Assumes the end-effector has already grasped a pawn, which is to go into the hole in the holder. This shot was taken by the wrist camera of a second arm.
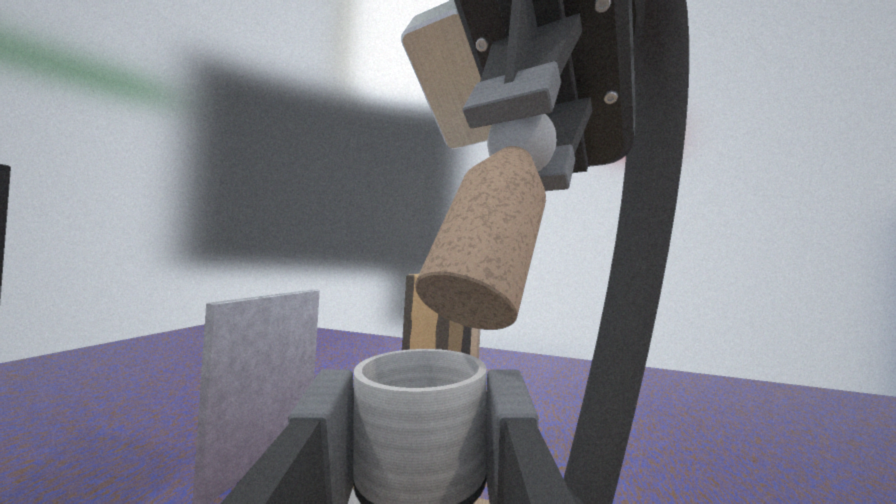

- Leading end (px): [463, 304]
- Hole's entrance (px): [421, 366]
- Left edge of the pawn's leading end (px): [416, 289]
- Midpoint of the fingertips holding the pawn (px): [517, 151]
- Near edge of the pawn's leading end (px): [478, 283]
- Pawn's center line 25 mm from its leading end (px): [491, 225]
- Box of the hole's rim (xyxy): [362, 350, 478, 387]
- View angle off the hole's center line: 72.7°
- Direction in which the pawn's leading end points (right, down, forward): [-0.33, 0.78, -0.54]

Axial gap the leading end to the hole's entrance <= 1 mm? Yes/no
No
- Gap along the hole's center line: 13.9 mm
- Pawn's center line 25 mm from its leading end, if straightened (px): [463, 197]
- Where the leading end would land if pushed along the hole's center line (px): [463, 365]

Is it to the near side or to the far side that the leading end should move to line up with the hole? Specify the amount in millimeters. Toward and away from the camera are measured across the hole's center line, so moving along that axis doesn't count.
0.7 mm to the near side

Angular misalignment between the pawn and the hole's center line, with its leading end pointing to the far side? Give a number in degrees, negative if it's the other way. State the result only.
-33.2

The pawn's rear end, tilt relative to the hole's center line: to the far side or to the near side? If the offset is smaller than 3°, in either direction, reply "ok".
Far side
